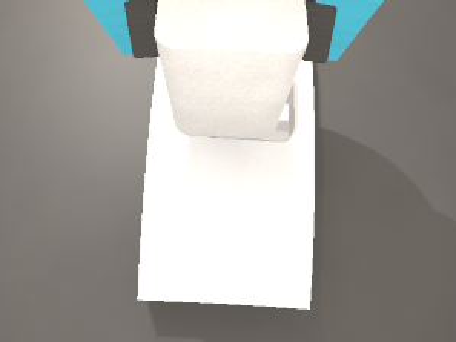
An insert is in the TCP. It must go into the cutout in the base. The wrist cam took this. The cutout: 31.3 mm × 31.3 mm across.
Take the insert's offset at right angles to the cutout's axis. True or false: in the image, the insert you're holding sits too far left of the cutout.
True

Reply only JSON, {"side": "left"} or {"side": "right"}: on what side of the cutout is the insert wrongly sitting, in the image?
{"side": "left"}

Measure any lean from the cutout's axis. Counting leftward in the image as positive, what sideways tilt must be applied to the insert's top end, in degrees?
2°

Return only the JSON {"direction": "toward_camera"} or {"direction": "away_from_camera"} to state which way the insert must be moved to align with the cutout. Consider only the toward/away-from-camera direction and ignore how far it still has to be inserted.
{"direction": "away_from_camera"}

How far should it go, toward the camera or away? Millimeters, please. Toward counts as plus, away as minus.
-5.4 mm
